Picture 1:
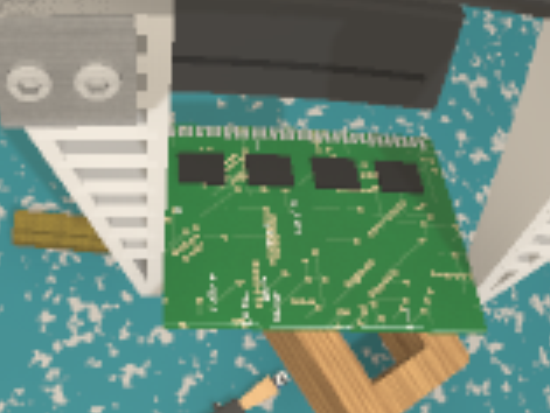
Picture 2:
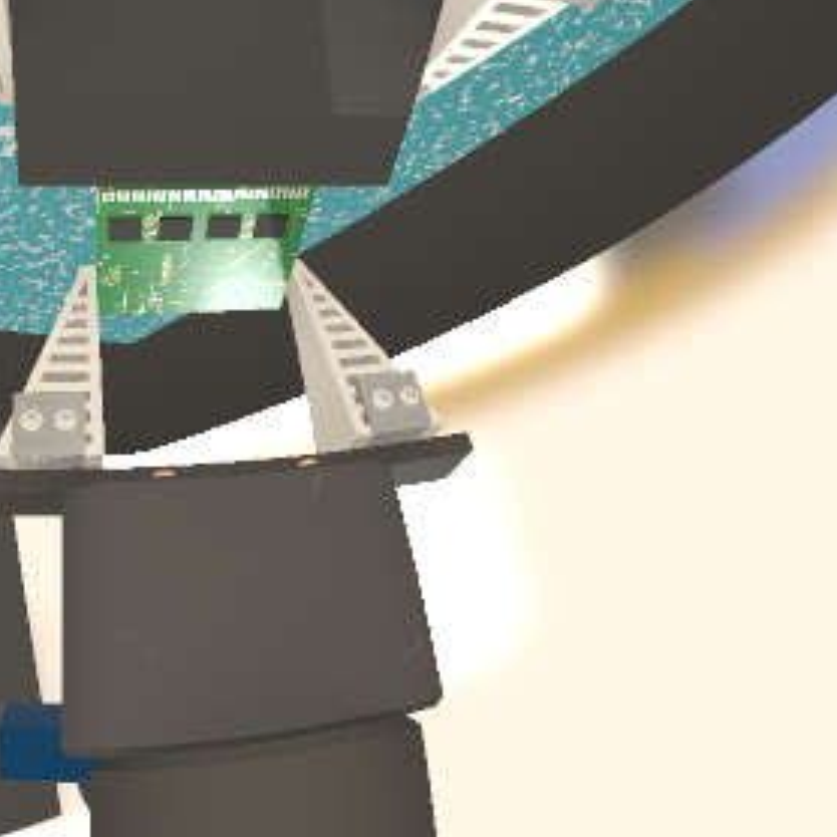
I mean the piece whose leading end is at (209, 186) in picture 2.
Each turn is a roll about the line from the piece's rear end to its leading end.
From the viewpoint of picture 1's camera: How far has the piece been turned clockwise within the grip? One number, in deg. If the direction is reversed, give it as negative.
0
